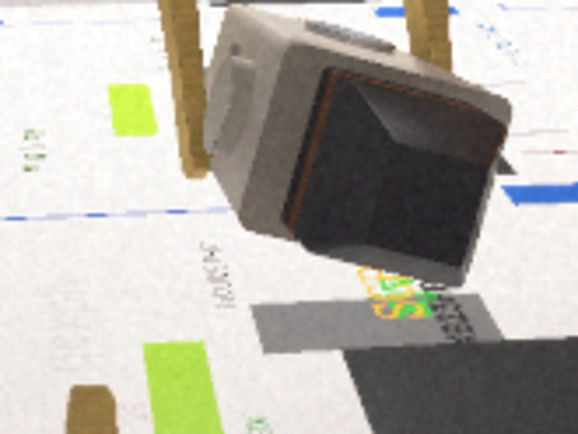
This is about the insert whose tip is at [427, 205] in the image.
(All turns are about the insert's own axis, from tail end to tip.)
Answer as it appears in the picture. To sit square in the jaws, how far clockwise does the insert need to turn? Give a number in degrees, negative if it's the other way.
-17.5
